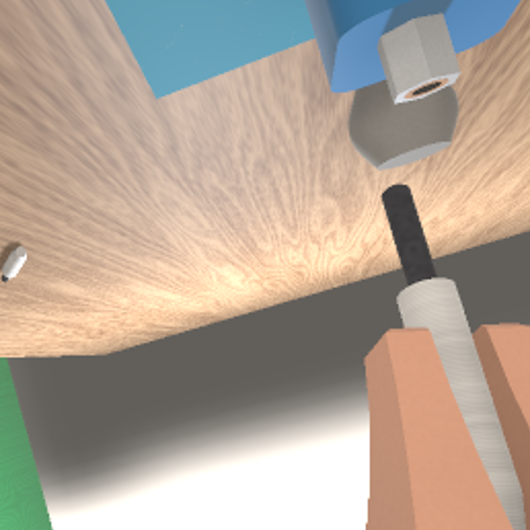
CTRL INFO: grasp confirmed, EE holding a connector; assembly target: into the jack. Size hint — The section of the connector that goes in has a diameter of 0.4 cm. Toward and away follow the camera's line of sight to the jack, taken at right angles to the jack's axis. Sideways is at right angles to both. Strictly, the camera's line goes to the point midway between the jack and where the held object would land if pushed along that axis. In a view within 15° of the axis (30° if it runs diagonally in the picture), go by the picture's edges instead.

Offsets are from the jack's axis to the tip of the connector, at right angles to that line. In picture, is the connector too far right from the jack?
No
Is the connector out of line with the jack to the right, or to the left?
left
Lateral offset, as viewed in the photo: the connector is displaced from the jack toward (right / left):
Left
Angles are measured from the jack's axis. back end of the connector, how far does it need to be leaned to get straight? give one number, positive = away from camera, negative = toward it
+26°
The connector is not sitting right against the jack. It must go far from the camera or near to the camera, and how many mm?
Far from the camera, by 13.4 mm.
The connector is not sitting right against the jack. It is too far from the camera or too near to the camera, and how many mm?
Too near to the camera, by 13.4 mm.
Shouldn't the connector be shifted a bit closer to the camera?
No
